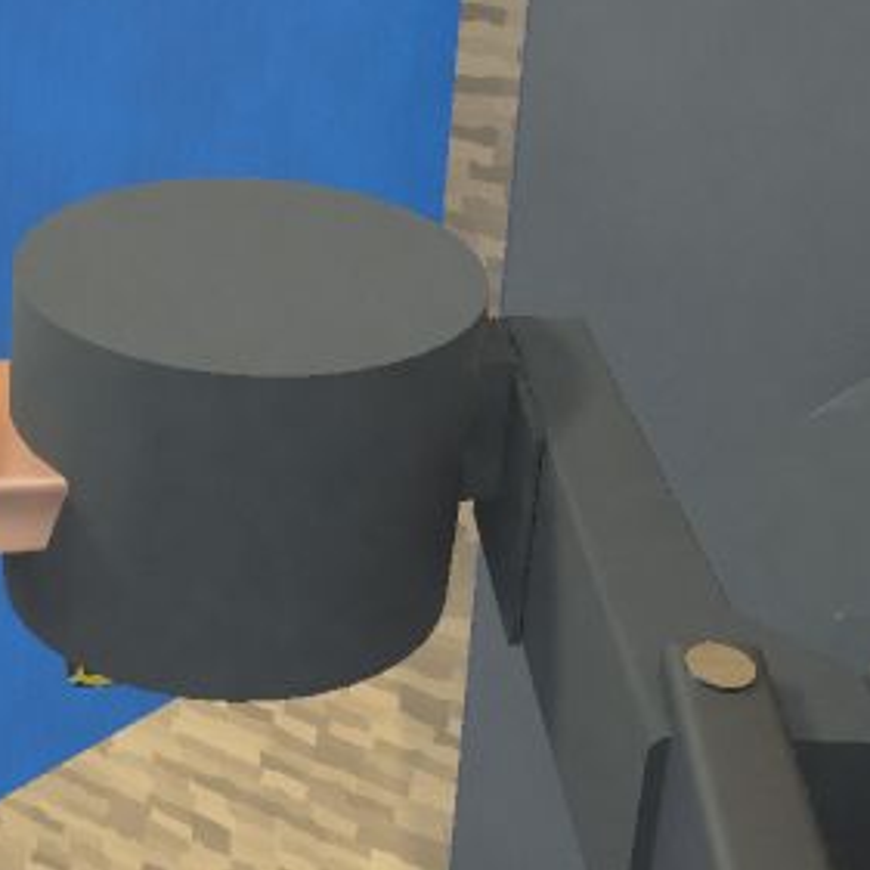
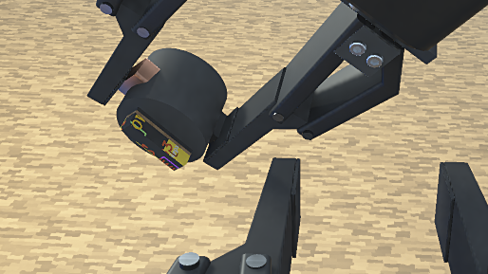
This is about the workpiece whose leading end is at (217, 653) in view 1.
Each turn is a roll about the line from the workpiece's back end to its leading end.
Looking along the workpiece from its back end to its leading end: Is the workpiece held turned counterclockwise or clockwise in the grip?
counterclockwise
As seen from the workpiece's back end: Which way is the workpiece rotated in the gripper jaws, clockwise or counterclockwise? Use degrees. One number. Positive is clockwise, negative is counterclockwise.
-11
